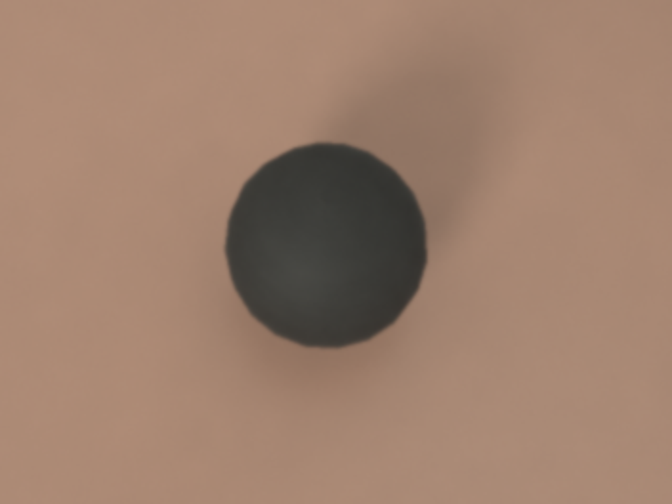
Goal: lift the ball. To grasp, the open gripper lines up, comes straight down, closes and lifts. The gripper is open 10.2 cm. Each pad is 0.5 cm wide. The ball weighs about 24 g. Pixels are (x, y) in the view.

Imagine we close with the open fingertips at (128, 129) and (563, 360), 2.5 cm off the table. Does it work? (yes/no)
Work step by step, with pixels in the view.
Way in: clear.
The fingers overlap it by 1.7 cm from their tips.
Width at the pads: 4.1 cm
Once gripped, the pads press on it about 10° from head-on.
Weight: about 24 g
Center of mass: (326, 243), 0.0 cm horizontally from the middle of where it's gripped
The pads can hold that.
Answer: yes
